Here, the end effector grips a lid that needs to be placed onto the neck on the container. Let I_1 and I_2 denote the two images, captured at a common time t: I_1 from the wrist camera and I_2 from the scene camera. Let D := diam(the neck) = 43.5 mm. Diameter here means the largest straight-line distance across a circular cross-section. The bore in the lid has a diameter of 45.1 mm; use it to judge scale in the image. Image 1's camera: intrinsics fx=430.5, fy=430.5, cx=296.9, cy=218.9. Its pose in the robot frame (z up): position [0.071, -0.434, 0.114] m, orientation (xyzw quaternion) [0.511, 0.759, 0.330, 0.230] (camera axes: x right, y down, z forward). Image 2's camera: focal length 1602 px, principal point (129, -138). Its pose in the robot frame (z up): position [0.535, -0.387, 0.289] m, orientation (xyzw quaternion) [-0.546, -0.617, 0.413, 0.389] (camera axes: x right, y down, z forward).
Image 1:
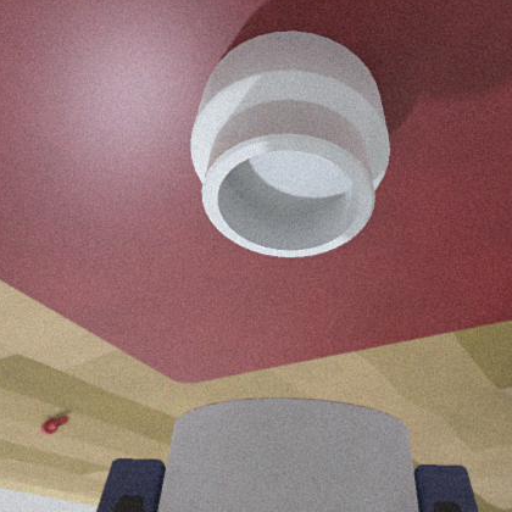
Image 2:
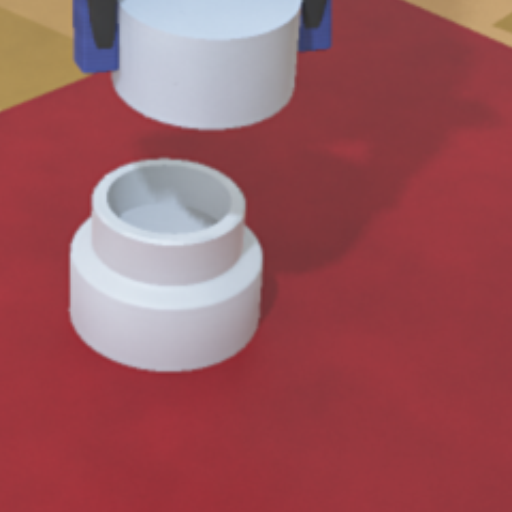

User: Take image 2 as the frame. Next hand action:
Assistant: Swing the lid's rear end 3.1 deg away from the camera, pivoting on its leading end. Move the lid 7.6 mm left and 17.1 mm away from the camera. Then guide it straight on.
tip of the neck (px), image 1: (288, 206)
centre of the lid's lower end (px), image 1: (291, 433)
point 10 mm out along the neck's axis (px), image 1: (287, 236)
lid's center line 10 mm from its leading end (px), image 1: (289, 489)
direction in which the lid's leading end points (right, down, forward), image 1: [0.02, -0.77, 0.64]
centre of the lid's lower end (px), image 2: (202, 79)
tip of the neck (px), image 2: (169, 198)
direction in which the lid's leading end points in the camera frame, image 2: [-0.03, 0.91, 0.41]
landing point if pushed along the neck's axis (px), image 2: (194, 234)
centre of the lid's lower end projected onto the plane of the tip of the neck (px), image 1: (295, 252)
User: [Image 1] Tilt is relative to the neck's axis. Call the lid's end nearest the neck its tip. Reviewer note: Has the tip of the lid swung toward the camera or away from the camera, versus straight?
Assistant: The tip has swung 3.1° toward the camera.
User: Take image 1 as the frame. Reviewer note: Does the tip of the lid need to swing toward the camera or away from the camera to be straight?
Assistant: The tip needs to swing 3.1° away from the camera.
